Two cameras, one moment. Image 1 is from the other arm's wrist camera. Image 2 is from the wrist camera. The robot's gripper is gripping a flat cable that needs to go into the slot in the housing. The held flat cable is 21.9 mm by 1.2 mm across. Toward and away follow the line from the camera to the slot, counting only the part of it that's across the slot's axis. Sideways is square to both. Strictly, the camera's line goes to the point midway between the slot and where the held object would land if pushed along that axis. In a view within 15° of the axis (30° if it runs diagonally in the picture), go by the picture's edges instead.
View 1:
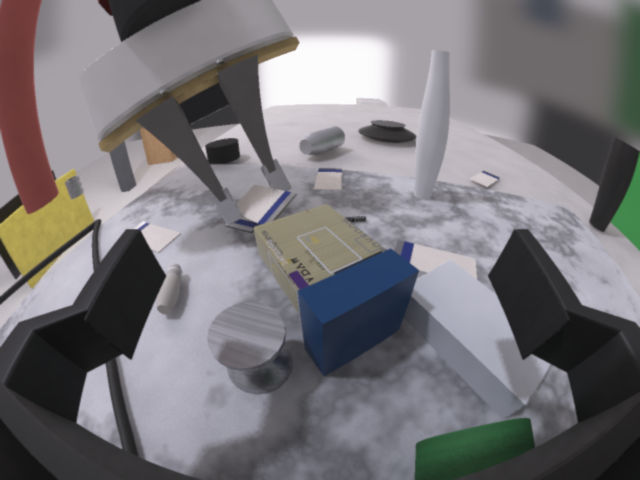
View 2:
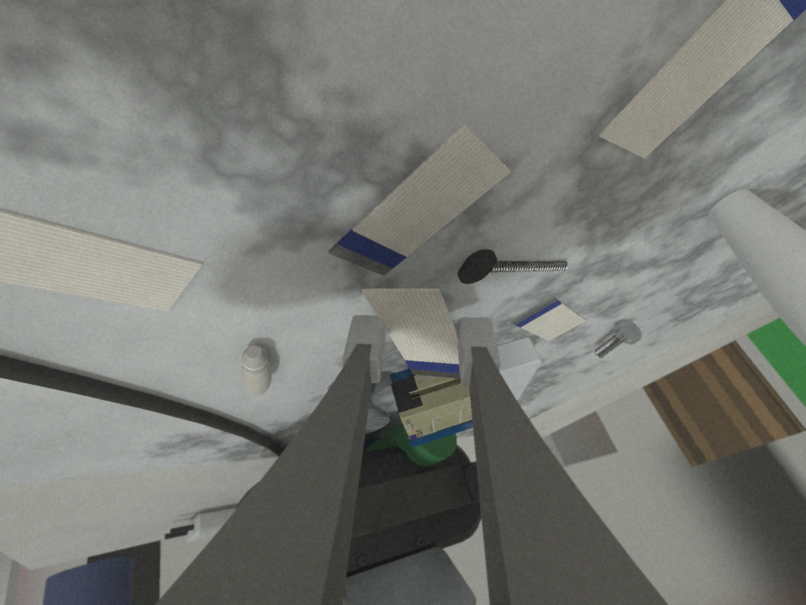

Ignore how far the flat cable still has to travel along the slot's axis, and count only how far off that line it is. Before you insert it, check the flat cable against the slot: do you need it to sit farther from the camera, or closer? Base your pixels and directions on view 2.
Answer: Farther

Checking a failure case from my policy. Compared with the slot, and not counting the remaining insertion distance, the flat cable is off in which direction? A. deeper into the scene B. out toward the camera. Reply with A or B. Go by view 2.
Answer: B
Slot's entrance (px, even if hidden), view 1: (293, 228)
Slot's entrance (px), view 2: (439, 386)
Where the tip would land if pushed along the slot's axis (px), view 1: (296, 224)
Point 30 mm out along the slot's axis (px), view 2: (436, 356)

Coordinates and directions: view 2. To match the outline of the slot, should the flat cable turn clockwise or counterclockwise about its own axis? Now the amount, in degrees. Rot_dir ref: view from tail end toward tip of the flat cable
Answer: 29° counterclockwise
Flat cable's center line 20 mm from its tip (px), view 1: (263, 204)

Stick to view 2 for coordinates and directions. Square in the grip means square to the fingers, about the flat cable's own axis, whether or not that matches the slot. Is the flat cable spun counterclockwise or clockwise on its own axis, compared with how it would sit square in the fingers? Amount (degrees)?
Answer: 13° clockwise
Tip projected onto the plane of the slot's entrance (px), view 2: (444, 389)
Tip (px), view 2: (443, 375)
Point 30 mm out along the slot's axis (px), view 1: (268, 201)
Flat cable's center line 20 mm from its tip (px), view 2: (427, 345)
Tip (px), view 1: (282, 210)
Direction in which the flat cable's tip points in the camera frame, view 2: [0.31, 0.60, 0.74]
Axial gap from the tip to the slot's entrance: 14.9 mm

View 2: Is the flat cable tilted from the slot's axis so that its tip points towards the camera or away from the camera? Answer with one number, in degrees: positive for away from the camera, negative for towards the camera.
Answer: -9

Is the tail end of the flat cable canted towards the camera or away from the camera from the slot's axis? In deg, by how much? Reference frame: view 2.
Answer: 9° away

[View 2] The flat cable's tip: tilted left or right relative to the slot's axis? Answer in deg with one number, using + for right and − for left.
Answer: 12

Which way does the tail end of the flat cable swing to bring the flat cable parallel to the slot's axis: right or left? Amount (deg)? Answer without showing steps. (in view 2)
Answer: 12° right
